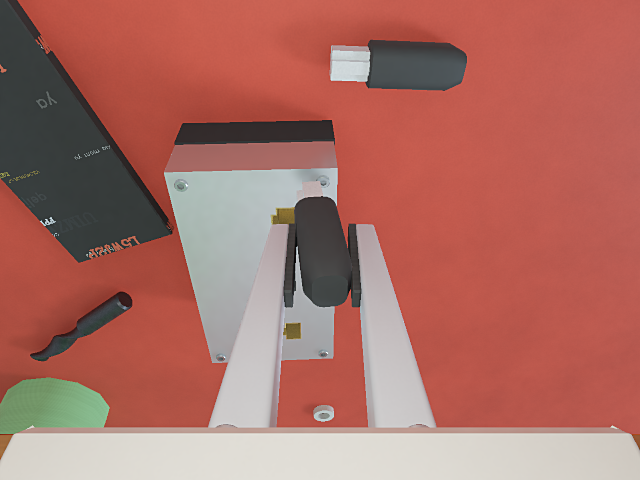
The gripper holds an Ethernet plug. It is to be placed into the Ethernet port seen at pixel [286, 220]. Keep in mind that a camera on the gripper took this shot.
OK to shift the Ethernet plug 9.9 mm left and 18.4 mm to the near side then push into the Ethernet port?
Not yet. That move goes the wrong way. Tilt the Ethernet plug's back end 4° left and 3° to the far side, pivoting on its tip. Move the Ethernet plug 9.9 mm left and 18.4 mm to the far side. Then push it straight in.
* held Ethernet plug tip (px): (311, 194)
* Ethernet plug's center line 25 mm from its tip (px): (318, 233)
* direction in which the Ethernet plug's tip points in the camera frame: [-0.12, -0.60, 0.79]
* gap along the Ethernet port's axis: 9.0 mm
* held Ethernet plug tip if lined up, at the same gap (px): (285, 233)
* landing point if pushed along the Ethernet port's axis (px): (310, 182)
